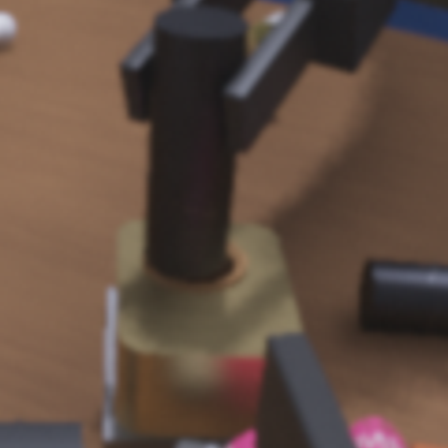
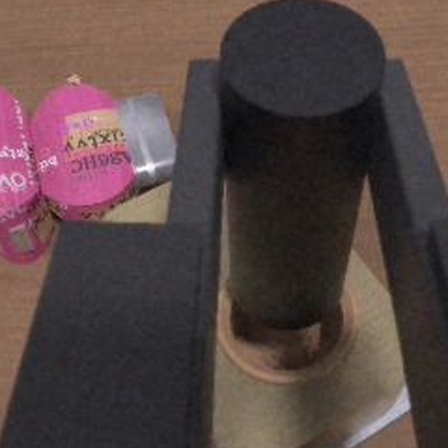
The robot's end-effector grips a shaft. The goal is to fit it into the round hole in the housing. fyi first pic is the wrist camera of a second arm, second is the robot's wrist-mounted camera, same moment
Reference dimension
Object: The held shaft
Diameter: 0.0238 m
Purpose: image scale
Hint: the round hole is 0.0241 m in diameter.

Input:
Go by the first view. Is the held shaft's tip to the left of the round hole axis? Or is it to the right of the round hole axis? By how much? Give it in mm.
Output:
3 mm left
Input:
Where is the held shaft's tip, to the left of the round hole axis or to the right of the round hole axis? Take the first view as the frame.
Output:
left
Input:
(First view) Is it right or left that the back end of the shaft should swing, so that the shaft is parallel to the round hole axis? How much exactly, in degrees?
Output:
1 degree right
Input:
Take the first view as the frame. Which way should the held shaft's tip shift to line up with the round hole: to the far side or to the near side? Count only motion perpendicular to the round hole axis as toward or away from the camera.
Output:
far side
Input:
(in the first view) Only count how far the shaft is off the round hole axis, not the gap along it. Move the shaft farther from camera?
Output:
Yes
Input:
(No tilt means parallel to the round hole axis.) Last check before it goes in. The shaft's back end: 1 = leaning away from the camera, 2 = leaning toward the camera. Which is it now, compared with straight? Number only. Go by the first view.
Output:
2
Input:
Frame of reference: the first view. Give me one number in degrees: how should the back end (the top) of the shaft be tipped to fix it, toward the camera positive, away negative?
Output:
-2°
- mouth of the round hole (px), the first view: x=194, y=255
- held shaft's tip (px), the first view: x=185, y=254
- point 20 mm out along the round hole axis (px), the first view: x=200, y=193
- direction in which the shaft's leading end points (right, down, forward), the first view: [0.01, 0.82, 0.57]
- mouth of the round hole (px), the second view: x=287, y=314
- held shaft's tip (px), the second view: x=287, y=279
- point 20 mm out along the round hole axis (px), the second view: x=291, y=272
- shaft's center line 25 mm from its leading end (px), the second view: x=291, y=216
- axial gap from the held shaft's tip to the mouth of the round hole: 4 mm
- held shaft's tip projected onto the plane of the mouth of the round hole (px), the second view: x=286, y=287
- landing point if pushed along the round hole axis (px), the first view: x=183, y=265
